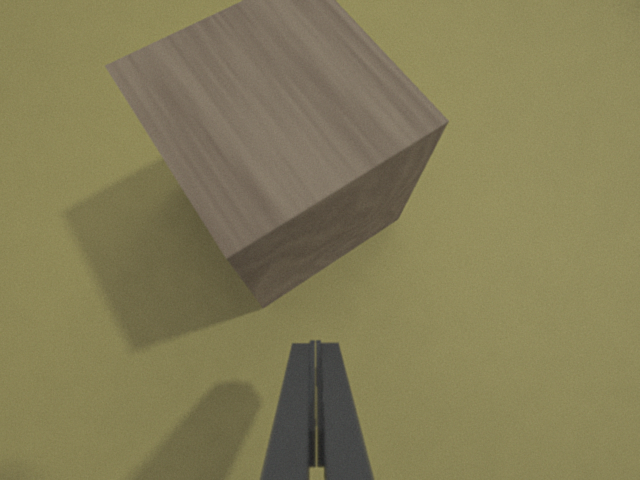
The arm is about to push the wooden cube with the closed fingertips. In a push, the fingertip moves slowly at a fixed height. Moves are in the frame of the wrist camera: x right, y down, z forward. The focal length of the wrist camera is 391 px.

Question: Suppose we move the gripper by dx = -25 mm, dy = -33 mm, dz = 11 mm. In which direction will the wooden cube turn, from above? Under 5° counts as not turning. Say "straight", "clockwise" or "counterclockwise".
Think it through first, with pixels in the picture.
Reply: The push goes from [315, 355] to [227, 229].
In the picture, it goes mostly up.
The center of mass is at [282, 158]. Projected to the push's height, it's at [281, 150].
The push's line passes left of the center of mass.
Pushing up, left of the center of mass, turns it clockwise.
Answer: clockwise

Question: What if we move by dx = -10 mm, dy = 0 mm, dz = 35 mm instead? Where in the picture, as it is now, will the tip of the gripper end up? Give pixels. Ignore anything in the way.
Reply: [288, 325]
